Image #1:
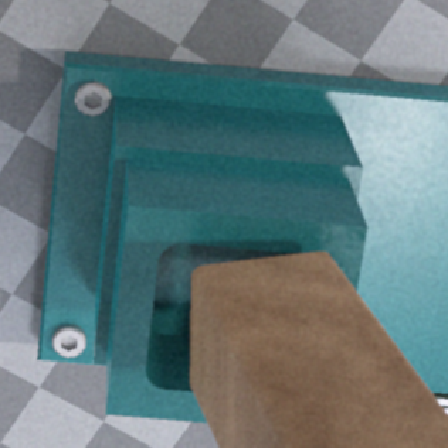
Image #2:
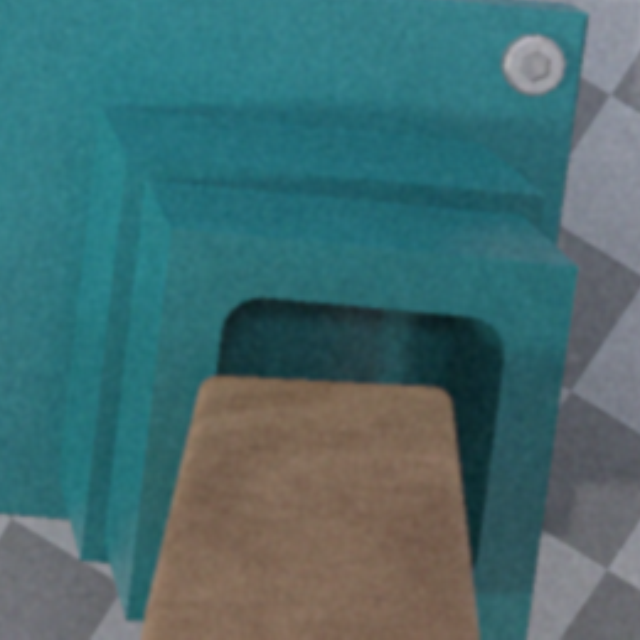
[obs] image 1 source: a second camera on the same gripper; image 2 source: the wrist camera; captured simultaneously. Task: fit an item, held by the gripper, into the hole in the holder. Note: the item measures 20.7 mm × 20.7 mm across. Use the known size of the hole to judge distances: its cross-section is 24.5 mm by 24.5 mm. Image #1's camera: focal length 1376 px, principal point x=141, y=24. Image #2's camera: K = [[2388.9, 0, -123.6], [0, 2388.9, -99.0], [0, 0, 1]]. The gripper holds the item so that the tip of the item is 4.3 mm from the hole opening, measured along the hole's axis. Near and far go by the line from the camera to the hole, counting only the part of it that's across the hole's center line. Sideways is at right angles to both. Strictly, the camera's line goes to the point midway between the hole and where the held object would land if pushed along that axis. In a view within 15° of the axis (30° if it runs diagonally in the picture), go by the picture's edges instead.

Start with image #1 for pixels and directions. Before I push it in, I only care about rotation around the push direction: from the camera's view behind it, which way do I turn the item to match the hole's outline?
Clockwise
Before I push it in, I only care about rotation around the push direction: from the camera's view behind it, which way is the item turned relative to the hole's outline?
Counterclockwise
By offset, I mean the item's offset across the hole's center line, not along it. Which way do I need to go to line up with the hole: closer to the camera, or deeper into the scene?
Deeper into the scene.
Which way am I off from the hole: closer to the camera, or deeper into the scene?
Closer to the camera.
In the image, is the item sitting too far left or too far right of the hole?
Right
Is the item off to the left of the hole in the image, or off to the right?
It's off to the right.
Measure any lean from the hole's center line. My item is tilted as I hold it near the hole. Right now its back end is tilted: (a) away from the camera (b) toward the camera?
a
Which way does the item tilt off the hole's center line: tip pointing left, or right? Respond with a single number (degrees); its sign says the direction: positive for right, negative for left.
-11.8
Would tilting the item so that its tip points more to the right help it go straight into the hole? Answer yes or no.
yes
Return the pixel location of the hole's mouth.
x=233, y=323
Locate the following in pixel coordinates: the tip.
x=258, y=318
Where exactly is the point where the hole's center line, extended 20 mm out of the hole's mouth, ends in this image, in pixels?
x=245, y=398
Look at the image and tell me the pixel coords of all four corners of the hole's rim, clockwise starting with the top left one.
x=160, y=241, x=327, y=255, x=304, y=401, x=143, y=388
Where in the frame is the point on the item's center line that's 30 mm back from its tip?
x=332, y=444
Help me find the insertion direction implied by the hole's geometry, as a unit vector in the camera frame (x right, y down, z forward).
[-0.02, -0.30, 0.95]
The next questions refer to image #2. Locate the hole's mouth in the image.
x=350, y=445
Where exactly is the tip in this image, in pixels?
x=323, y=499
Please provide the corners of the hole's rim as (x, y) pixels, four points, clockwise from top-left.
x=225, y=293, x=510, y=320, x=473, y=593, x=192, y=568
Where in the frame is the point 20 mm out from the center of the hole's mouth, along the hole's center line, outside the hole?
x=405, y=534
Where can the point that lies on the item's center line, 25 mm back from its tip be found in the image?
x=317, y=611
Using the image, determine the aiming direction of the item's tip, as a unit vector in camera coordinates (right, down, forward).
[0.20, -0.09, 0.98]
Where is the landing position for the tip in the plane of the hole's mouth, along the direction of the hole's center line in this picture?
x=313, y=480
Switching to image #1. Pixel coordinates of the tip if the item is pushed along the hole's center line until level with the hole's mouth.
x=255, y=303
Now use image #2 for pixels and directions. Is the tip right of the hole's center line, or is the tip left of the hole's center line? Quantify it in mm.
left, 4.3 mm
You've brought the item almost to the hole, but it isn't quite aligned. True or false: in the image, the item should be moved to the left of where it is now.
False
